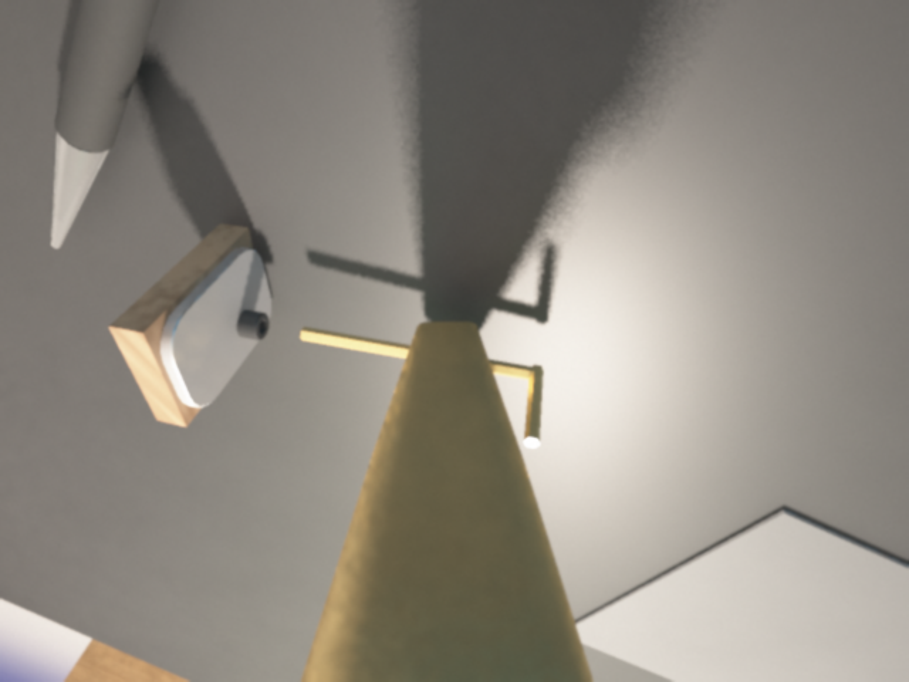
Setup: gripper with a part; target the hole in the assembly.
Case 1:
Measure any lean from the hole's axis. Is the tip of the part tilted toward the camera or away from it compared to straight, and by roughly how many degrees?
Toward the camera, 4°

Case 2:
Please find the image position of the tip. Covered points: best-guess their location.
[302, 333]

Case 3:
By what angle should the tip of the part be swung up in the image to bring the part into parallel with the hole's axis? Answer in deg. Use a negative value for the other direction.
1

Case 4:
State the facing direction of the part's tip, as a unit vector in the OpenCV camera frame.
[-0.98, -0.17, 0.08]

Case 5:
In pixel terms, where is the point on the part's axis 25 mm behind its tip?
[392, 348]

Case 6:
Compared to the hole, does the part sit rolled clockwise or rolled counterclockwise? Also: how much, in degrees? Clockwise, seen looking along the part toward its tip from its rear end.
Unclear from this view: probably between 38 degrees clockwise and 10 degrees counterclockwise. I'd look again from closer, or from another side.

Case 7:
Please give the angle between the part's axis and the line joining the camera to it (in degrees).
71

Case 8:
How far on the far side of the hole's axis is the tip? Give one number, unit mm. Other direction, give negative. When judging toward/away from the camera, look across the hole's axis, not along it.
0.3

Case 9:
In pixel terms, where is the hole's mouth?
[263, 326]

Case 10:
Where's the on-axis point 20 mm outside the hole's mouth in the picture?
[331, 340]
